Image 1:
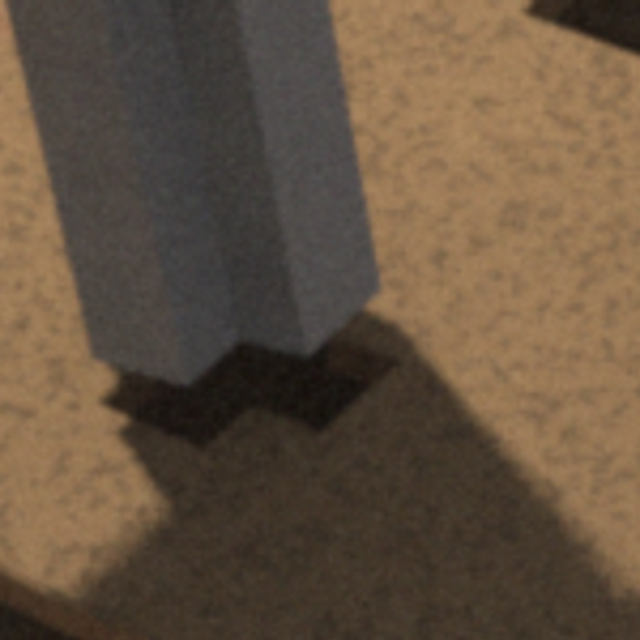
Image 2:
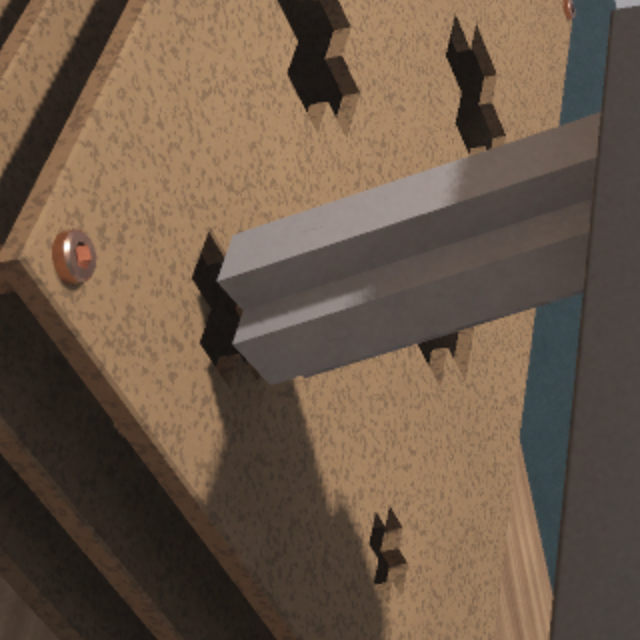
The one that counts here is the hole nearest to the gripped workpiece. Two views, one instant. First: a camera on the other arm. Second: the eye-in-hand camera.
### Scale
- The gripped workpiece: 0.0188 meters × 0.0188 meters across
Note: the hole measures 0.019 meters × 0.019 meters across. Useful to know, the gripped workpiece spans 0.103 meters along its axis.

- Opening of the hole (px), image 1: (240, 344)
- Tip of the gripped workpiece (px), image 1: (229, 294)
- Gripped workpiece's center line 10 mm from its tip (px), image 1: (200, 156)
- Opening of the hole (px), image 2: (235, 307)
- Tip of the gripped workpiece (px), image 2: (269, 307)
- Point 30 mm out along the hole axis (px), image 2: (465, 269)
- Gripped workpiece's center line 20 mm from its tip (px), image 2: (411, 262)
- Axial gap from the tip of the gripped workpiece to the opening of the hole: 4.7 mm
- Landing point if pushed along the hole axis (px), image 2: (233, 313)
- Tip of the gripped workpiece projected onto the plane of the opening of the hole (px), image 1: (233, 353)

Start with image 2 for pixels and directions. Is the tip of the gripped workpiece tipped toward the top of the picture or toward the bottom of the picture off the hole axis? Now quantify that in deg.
8° down

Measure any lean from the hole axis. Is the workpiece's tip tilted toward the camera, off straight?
No.

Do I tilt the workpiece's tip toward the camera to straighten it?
Yes.

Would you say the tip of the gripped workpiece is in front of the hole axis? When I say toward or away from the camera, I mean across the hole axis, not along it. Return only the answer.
Yes

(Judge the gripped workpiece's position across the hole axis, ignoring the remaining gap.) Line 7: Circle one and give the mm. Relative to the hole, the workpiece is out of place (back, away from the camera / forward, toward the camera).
Forward, toward the camera, 0.6 mm

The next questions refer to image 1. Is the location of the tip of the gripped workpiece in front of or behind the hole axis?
In front

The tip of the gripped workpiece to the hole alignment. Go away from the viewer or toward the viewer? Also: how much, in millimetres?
0.8 mm away
